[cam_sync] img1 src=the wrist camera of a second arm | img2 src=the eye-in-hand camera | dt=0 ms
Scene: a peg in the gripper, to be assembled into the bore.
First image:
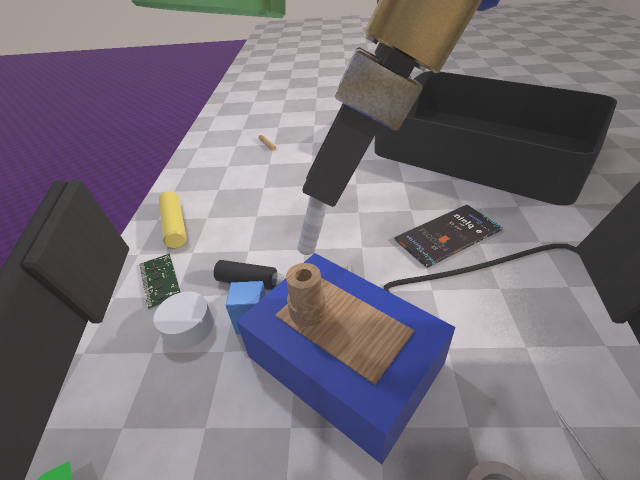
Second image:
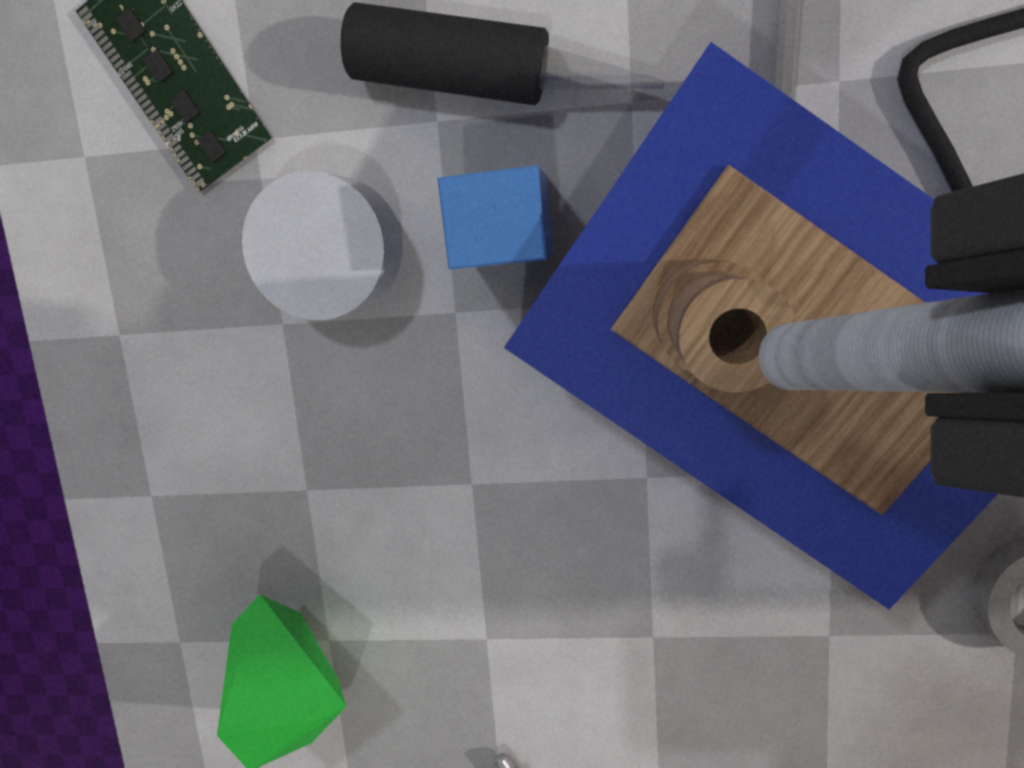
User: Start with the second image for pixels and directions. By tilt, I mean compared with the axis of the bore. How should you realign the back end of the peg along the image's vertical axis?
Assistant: Tilt it down

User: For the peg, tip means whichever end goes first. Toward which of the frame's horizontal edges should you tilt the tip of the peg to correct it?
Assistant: Toward the top edge

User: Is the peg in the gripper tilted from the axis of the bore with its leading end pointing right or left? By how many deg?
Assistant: Left, 16°
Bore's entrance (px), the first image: x=303, y=275
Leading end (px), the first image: x=305, y=251
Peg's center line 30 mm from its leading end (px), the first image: x=317, y=207
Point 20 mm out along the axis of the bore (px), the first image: x=300, y=252
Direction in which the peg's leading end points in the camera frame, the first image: [-0.24, 0.84, 0.49]
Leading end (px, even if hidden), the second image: x=784, y=357
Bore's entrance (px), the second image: x=737, y=336
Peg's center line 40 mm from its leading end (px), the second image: x=990, y=343
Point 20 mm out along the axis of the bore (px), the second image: x=762, y=355
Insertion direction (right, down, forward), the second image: [0.11, -0.22, 0.97]
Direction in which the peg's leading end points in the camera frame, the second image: [-0.18, 0.00, 0.98]
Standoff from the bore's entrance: 21 mm
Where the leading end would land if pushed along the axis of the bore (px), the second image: x=755, y=337
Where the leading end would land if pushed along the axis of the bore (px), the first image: x=308, y=275
